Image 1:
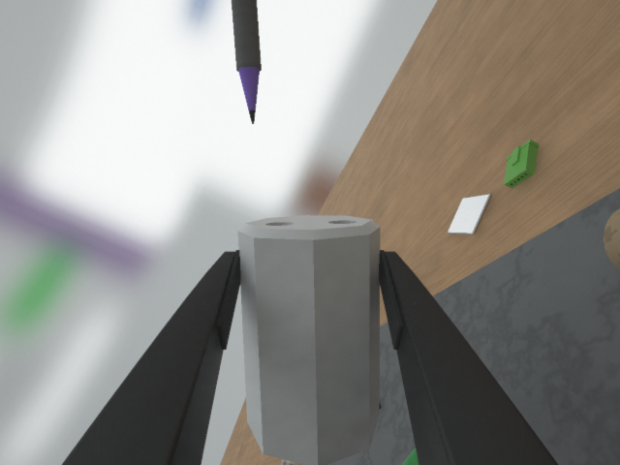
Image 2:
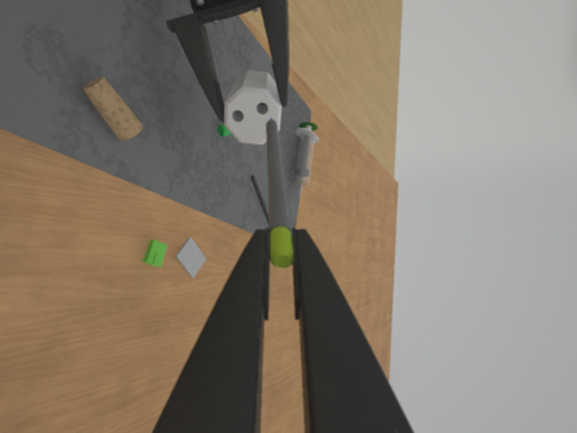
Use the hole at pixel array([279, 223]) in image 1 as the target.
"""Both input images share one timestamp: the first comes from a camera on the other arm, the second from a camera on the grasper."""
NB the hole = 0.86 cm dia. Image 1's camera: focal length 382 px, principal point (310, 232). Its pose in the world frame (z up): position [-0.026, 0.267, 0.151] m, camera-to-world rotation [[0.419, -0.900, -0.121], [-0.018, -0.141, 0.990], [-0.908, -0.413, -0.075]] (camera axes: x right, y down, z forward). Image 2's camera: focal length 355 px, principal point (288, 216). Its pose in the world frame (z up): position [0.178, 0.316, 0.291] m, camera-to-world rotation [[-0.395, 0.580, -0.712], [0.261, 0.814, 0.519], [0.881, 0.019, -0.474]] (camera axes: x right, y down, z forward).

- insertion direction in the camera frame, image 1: [0.02, 0.99, 0.14]
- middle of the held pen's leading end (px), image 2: (271, 118)
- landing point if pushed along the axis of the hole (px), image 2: (271, 106)
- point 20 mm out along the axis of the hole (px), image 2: (261, 116)
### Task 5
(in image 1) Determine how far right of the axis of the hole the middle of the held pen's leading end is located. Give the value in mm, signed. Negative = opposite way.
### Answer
-6.7
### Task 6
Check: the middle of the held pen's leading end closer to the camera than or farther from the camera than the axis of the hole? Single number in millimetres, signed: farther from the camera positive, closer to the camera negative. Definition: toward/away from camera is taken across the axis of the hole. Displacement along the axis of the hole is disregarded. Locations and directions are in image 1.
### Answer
0.9
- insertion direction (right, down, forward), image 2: [-0.03, -0.53, 0.85]
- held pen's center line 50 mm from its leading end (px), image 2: (273, 146)
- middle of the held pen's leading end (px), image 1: (253, 124)
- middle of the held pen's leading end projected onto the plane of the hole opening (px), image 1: (257, 224)
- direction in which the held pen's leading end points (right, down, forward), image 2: [-0.06, -0.53, 0.85]
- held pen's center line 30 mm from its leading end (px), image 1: (244, 12)
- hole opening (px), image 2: (262, 108)
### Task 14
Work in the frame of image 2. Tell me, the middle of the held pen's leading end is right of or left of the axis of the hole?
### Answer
right
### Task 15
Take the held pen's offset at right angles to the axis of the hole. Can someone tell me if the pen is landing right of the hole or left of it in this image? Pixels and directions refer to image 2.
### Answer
It's landing right of it.
